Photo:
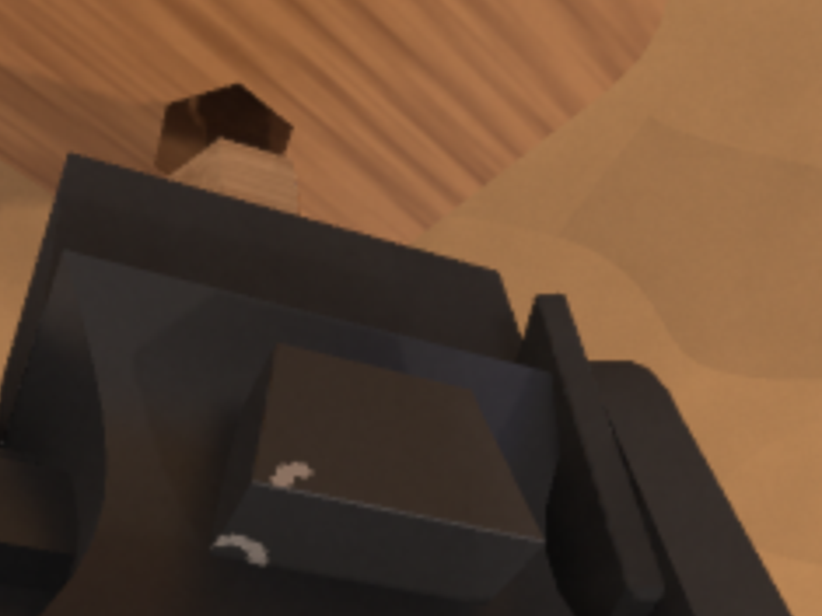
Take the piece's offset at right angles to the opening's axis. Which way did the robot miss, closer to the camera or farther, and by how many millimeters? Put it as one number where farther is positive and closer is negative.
-1.4 mm
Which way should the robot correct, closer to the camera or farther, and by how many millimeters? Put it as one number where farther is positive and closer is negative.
+1.4 mm
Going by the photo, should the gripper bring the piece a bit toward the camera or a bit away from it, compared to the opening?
A bit away from the camera, 1.4 mm.
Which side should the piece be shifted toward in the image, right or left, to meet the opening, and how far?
Left, 0.7 mm
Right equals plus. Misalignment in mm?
0.7 mm
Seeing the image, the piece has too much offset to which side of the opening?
The right
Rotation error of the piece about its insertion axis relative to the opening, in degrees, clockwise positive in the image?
-23
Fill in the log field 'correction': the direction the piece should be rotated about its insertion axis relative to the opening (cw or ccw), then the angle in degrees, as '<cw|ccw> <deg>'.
cw 23
